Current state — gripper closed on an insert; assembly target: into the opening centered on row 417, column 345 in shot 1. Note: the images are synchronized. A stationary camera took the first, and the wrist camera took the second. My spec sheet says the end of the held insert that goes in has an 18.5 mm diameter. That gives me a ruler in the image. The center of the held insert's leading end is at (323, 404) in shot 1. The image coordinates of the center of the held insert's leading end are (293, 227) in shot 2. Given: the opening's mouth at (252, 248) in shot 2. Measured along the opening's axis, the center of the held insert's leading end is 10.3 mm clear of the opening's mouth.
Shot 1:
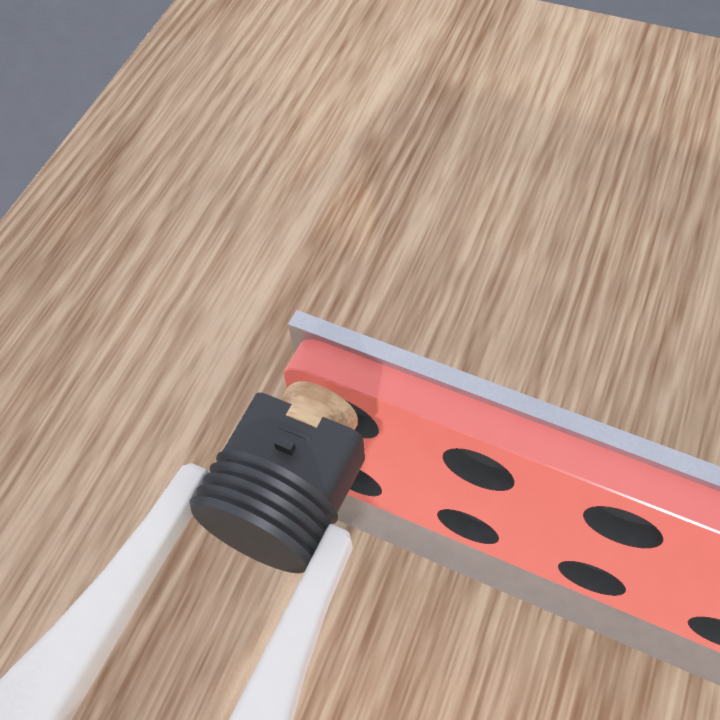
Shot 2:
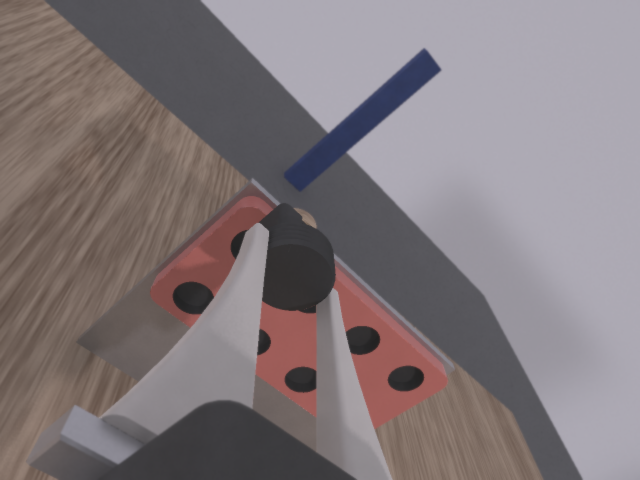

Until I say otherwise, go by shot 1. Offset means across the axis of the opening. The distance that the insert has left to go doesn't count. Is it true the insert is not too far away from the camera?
Yes
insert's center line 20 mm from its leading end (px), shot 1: (283, 476)
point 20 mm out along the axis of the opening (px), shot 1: (311, 480)
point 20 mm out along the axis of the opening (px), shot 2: (248, 274)
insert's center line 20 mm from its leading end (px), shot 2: (292, 253)
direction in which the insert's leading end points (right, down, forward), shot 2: [-0.02, -0.52, 0.85]
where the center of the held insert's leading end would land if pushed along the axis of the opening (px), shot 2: (294, 215)
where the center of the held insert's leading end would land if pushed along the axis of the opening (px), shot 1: (342, 369)
